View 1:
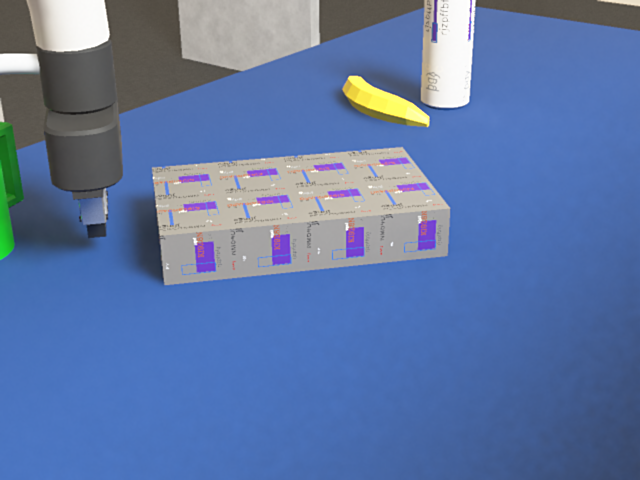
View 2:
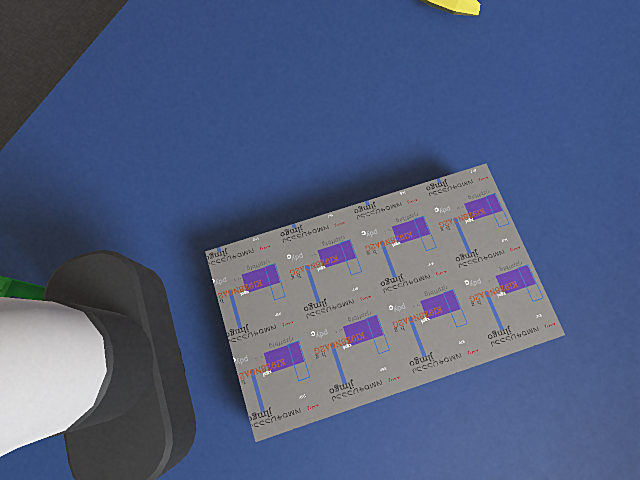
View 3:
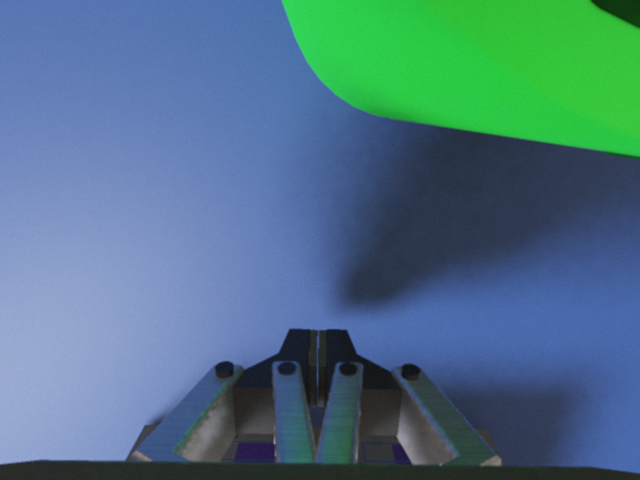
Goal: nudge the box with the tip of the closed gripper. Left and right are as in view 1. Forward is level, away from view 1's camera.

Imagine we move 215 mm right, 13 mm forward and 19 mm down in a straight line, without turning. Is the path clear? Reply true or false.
false
